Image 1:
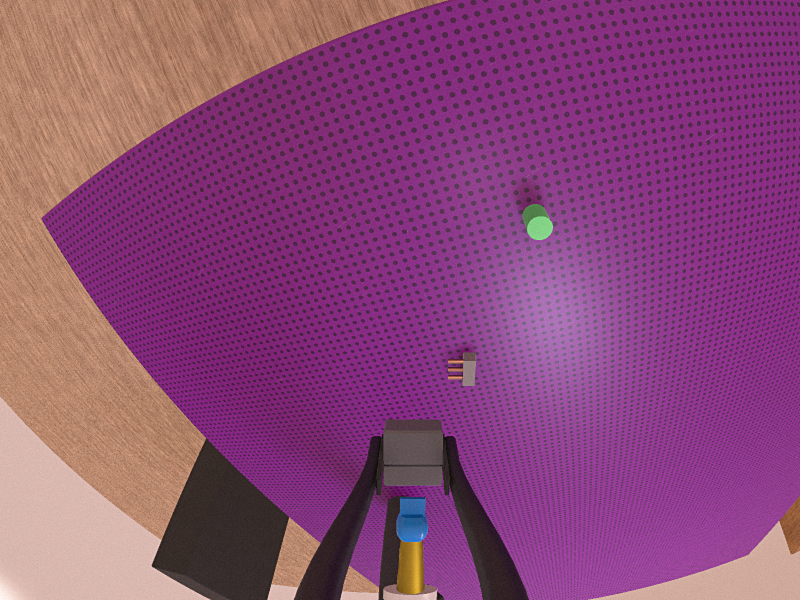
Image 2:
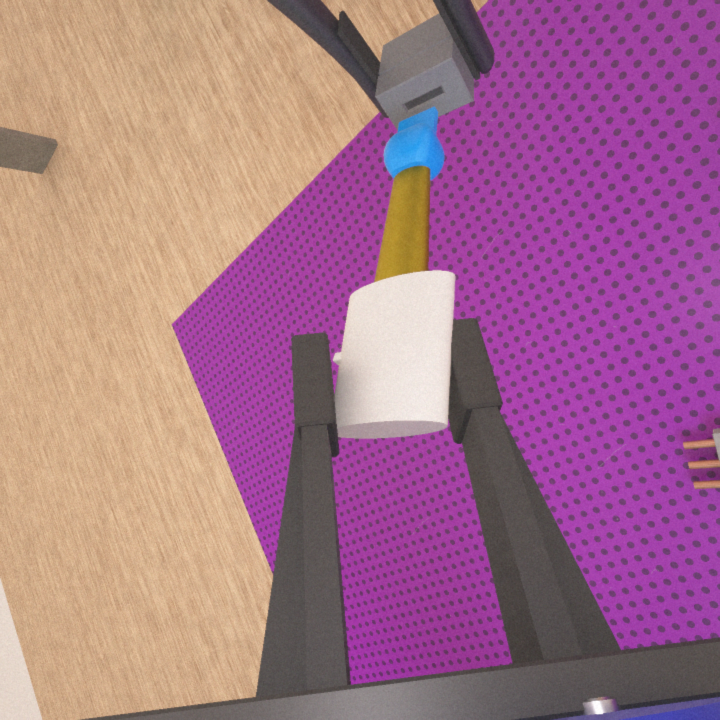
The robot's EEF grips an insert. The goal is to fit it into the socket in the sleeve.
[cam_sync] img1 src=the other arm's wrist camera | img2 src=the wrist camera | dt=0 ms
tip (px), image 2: [418, 116]
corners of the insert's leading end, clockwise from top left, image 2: [399, 121], [434, 106], [437, 111], [402, 126]
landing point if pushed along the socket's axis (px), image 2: [420, 94]
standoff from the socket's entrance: 0.9 cm
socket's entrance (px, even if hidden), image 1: [412, 477]
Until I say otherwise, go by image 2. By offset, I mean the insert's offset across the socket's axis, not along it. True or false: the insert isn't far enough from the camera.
True
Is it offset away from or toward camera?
Toward
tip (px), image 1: [412, 498]
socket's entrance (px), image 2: [423, 99]
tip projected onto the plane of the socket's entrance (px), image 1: [412, 480]
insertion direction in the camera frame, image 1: [0.00, -1.00, -0.08]
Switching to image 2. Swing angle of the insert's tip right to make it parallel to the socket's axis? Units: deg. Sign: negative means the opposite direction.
-1
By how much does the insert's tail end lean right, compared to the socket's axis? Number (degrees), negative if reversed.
-1
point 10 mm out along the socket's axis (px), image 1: [412, 498]
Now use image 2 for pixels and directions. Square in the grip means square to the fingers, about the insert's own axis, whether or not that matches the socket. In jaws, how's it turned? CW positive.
-32°
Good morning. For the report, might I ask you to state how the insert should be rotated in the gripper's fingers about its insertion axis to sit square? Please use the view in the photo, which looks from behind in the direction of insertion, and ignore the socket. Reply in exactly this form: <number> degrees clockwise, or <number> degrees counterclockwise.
32 degrees clockwise
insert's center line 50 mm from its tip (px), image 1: [410, 583]
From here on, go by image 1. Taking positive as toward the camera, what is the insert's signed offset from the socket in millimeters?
+2 mm
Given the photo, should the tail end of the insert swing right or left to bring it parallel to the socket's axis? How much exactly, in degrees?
right, 1 deg
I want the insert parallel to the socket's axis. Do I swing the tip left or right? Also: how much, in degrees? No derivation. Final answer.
left, 1 deg
